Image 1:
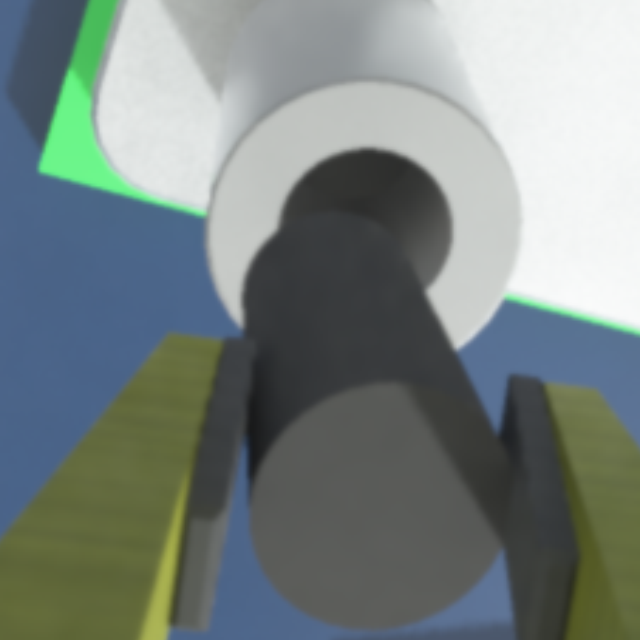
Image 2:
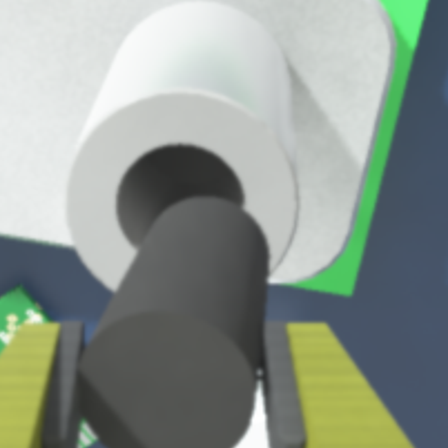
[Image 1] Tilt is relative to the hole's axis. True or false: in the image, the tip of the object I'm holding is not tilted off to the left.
False

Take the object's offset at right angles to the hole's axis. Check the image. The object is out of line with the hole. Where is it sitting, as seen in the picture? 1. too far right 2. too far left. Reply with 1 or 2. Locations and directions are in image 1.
2

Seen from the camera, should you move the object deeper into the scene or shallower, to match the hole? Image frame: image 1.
Deeper
